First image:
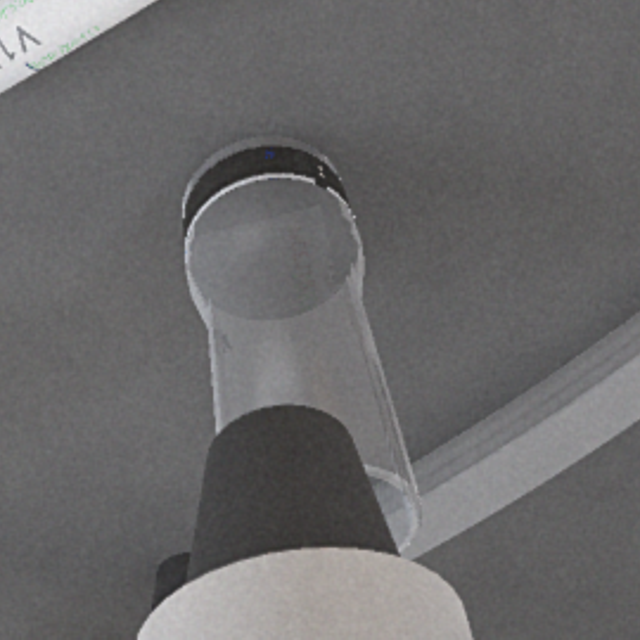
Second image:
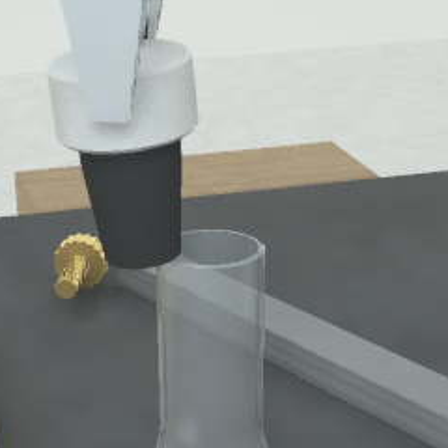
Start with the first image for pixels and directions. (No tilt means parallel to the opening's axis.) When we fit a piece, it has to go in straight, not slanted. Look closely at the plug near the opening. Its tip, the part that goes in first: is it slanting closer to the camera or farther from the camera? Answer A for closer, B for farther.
B

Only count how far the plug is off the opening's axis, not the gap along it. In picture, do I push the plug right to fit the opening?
Yes

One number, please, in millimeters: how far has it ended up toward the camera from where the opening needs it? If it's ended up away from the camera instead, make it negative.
+15.7 mm
